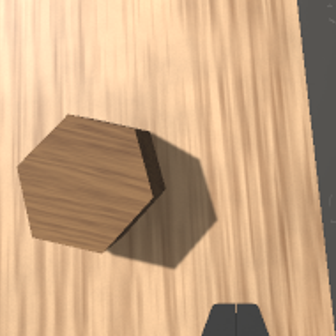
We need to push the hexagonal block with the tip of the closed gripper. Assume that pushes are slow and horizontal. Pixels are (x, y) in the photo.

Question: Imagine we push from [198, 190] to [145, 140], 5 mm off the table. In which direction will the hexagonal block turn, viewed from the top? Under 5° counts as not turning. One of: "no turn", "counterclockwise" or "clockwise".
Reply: counterclockwise
